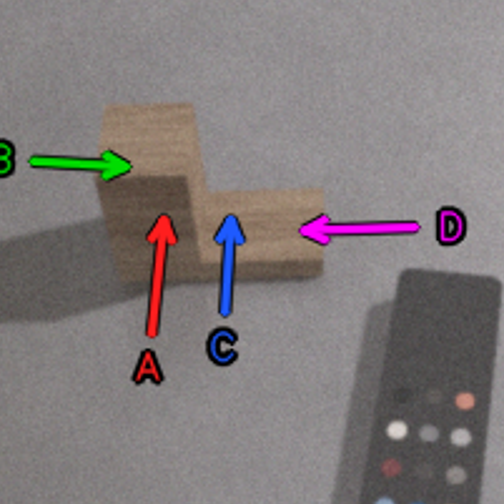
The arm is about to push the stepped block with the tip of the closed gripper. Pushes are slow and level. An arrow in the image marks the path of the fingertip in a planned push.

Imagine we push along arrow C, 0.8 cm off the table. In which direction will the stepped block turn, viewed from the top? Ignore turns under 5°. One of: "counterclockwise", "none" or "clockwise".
counterclockwise
